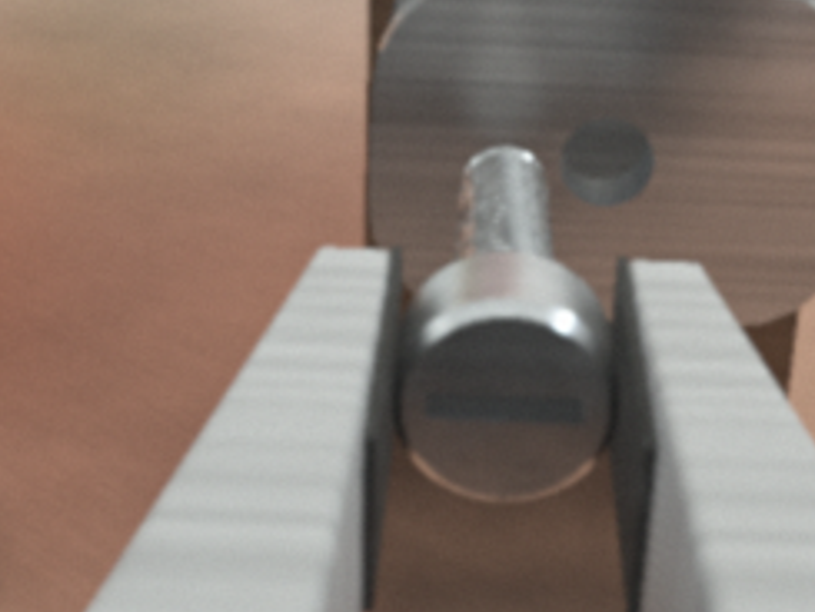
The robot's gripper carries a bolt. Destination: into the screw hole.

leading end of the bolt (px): [504, 186]
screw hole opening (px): [607, 162]
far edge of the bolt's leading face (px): [509, 224]
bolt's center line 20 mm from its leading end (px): [504, 283]
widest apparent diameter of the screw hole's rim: 95 px
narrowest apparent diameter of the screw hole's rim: 88 px
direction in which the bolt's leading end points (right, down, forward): [0.00, -0.31, 0.95]
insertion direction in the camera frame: [0.00, -0.31, 0.95]

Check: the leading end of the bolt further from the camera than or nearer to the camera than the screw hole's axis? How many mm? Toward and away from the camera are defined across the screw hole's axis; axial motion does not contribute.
nearer, 3.4 mm

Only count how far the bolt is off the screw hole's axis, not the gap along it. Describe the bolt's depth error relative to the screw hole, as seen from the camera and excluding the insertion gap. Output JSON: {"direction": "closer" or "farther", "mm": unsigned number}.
{"direction": "closer", "mm": 3.4}

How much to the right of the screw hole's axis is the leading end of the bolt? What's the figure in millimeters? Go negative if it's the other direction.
-10.0

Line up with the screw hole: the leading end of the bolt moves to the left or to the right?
right
